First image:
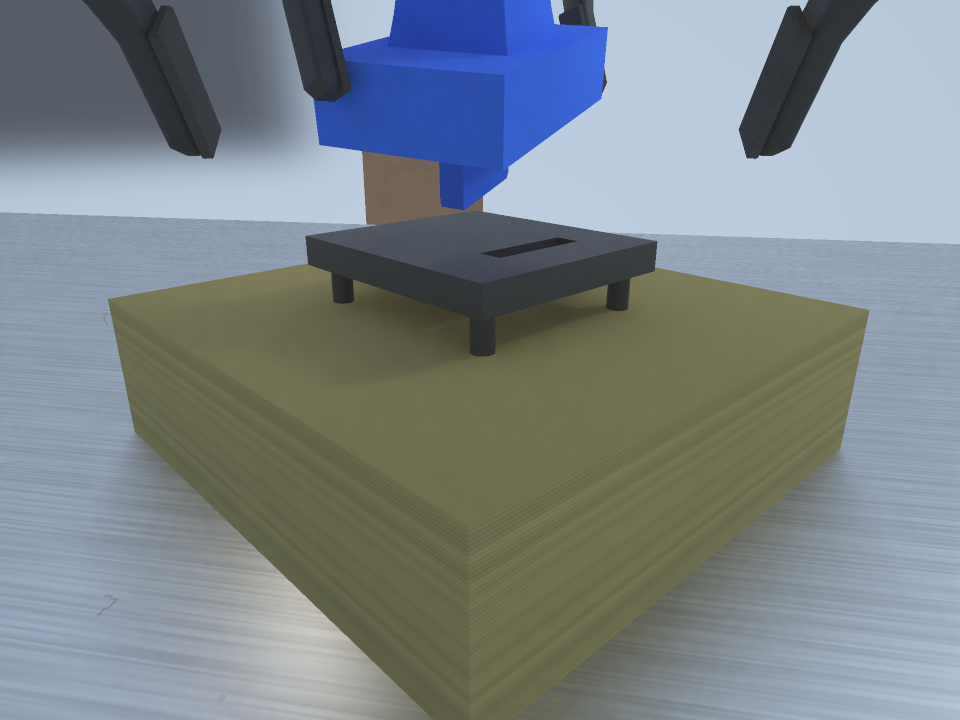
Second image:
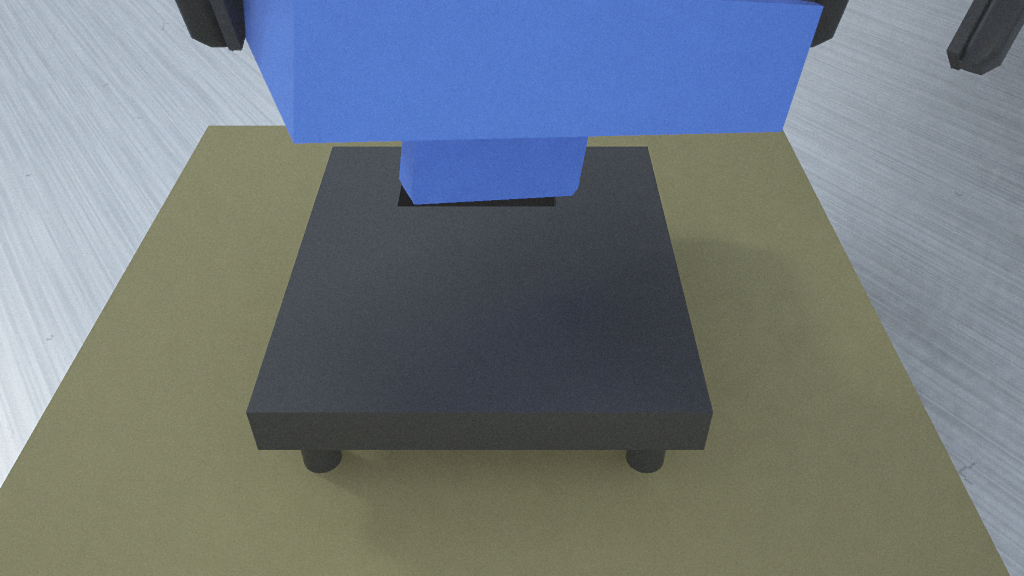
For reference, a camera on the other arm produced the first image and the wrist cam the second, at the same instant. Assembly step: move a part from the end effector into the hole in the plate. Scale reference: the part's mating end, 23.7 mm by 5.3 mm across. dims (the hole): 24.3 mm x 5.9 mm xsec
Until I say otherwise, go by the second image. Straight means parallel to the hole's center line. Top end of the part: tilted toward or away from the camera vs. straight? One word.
away
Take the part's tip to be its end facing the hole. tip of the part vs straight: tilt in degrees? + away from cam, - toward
-8°
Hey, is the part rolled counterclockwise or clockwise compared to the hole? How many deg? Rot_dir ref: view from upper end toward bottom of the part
22° counterclockwise
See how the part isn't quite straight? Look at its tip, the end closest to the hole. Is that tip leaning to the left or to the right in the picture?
Left
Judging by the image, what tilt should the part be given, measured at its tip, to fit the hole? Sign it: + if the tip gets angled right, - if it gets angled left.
8°
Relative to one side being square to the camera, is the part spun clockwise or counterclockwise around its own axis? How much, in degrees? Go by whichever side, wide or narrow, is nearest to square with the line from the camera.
25° counterclockwise
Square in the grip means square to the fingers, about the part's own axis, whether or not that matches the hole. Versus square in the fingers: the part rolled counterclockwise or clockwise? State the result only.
Counterclockwise
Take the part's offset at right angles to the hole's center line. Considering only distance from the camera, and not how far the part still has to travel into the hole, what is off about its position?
It is too close to the camera
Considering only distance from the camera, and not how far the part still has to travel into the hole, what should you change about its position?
Move it farther from the camera
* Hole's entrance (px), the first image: (530, 247)
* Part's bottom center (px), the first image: (476, 191)
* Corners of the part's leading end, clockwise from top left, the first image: (442, 206), (486, 175), (506, 178), (464, 210)
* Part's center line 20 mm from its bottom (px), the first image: (475, 96)
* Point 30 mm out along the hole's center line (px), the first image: (534, 95)
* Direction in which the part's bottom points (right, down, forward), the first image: [0.00, 0.84, 0.54]
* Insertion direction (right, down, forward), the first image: [0.00, 0.93, 0.36]
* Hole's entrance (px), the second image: (477, 195)
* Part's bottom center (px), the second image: (489, 191)
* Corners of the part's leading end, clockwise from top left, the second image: (403, 187), (556, 179), (572, 195), (414, 204)
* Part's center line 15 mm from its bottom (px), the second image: (504, 82)
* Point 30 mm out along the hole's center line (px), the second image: (471, 5)
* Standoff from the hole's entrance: 10.3 mm
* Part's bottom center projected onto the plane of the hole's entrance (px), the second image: (491, 252)
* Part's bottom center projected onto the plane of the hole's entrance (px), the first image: (476, 238)
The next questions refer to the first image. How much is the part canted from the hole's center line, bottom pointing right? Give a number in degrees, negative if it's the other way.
0
